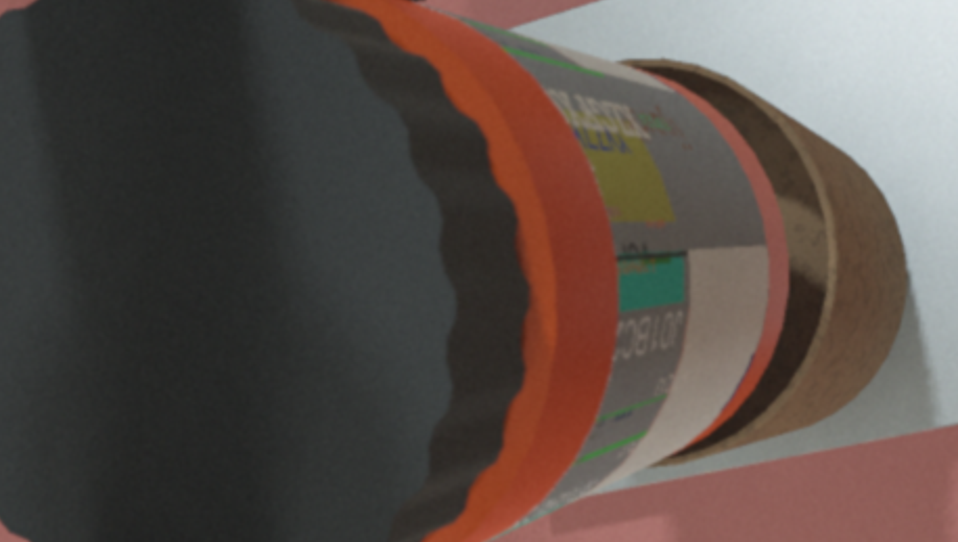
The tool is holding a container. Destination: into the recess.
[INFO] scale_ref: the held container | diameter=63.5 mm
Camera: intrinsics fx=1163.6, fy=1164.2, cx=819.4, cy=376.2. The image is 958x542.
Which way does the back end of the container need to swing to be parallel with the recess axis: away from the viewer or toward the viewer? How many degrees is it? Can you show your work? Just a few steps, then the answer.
Leading end at (605, 268)
50 mm back along its center line: (420, 283)
If it were straight, that would be at (427, 246)
The difference has a component of 3.9 px away from the viewer
At about 7.31 px/mm, that's 3.9 / 7.31 = 0.5 mm
Its back end leans asin(0.5 / 50) = 1° that way, so its leading end points toward the viewer
Answer: 1° toward
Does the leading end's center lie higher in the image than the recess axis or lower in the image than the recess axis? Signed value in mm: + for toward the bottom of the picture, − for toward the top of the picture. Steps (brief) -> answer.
Leading end at (605, 268), recess at (638, 264)
Gap along the axis ≈ 13.1 mm
Pushed straight in, it lands at (638, 272)
Its miss has a component of 8.5 px toward the bottom of the picture
Scale that way ≈ 5.8 px/mm
Offset = 8.5 / 5.8 = 1.5 mm
Answer: +1.5
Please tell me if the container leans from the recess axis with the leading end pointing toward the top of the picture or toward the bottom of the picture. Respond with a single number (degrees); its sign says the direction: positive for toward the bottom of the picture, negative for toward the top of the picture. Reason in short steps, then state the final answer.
Leading end at (605, 268)
50 mm back along its center line: (420, 283)
If it were straight, that would be at (427, 246)
The difference has a component of 38.2 px toward the bottom of the picture
At about 8.29 px/mm, that's 38.2 / 8.29 = 4.6 mm
Its back end leans asin(4.6 / 50) = 5° that way, so its leading end points toward the top of the picture
Answer: -5
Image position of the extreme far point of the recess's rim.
(464, 240)
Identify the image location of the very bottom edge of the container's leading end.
(591, 446)
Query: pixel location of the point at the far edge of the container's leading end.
(445, 246)
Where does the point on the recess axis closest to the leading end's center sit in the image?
(605, 259)
